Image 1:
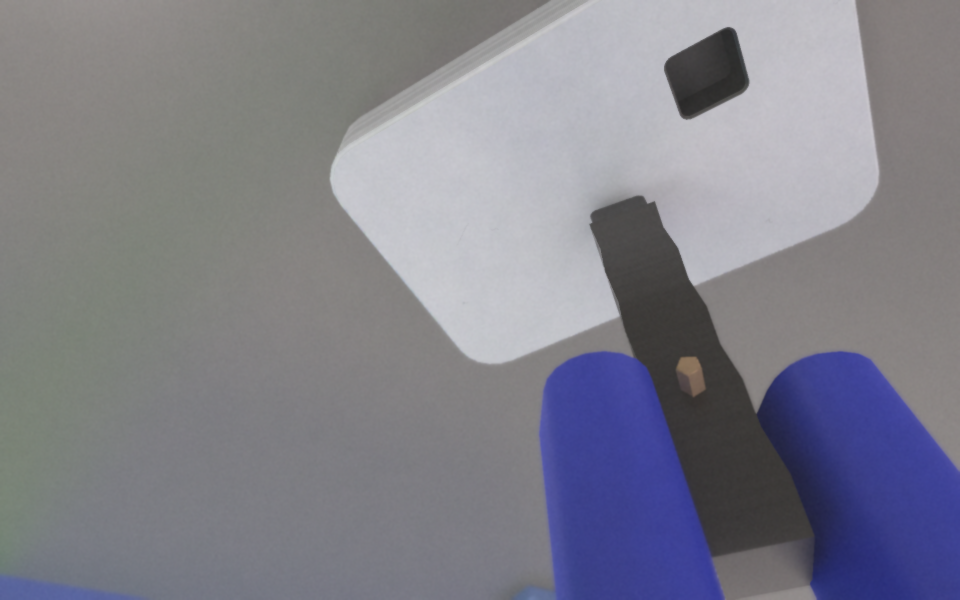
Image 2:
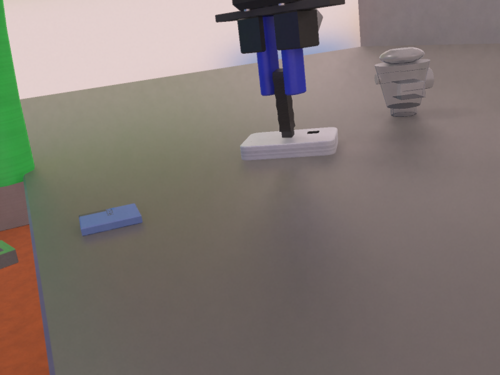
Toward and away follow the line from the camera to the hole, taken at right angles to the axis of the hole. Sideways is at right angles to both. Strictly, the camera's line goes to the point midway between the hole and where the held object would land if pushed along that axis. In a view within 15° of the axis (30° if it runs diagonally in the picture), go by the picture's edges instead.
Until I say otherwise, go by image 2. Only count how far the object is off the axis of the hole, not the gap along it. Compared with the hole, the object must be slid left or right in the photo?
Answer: Right
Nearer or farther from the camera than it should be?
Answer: nearer
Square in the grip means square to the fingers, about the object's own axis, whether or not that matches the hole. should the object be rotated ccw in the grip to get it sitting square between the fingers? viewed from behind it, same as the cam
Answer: no
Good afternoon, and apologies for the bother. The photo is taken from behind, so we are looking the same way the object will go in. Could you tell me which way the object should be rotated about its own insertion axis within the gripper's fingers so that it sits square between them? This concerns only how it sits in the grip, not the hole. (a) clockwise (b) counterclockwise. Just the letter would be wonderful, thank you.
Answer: a
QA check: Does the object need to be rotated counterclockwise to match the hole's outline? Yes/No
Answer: Yes
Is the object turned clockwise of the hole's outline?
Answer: Yes.
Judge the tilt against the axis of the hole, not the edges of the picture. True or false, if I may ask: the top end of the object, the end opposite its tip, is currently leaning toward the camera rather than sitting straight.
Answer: True
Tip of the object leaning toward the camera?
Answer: No
